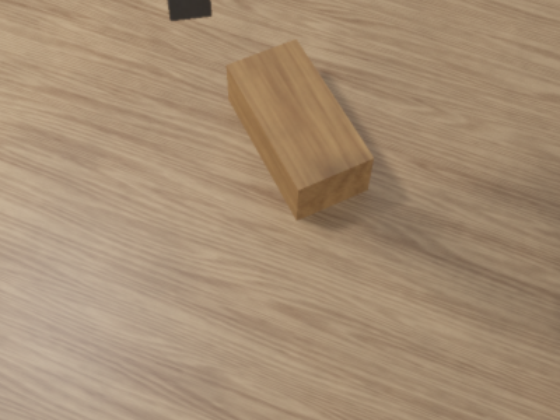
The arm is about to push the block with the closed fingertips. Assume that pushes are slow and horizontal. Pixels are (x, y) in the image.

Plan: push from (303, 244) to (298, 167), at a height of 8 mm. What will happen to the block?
It slides along with almost no turn.
